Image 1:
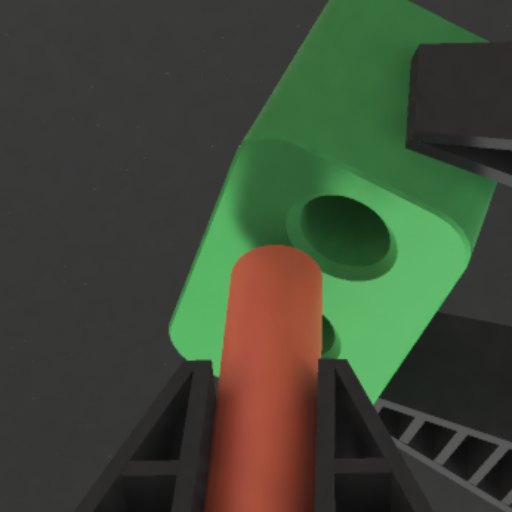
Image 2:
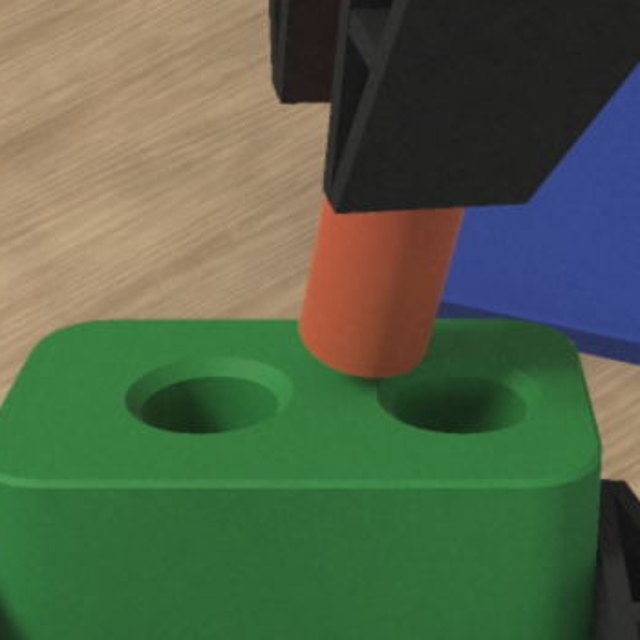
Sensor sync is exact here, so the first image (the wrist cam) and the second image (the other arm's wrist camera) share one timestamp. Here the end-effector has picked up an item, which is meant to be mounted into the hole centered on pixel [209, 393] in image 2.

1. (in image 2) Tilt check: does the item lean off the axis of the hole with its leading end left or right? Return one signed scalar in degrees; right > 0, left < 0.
-10
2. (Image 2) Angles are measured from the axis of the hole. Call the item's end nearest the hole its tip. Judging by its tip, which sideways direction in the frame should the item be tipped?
Right
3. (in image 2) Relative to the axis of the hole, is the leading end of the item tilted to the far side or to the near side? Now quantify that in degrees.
far side, 17°
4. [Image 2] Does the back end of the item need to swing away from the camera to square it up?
Yes
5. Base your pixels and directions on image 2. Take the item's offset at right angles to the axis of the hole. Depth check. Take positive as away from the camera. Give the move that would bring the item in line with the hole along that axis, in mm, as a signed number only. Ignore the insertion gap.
-4
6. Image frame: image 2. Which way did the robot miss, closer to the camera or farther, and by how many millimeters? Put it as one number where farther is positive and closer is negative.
+4 mm
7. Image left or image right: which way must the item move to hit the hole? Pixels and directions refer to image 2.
Image left
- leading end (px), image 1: [276, 280]
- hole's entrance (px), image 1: [290, 333]
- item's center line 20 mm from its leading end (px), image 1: [269, 385]
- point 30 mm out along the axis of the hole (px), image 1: [213, 496]
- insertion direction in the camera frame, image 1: [0.31, -0.65, 0.70]
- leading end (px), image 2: [363, 332]
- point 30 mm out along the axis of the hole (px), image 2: [192, 92]
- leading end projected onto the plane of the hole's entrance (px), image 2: [363, 368]
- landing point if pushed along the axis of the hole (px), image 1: [286, 260]
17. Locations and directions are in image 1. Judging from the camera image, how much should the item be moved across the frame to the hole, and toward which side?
5 mm toward the right
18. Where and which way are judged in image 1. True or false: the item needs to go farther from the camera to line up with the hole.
True
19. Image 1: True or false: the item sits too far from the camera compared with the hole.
False
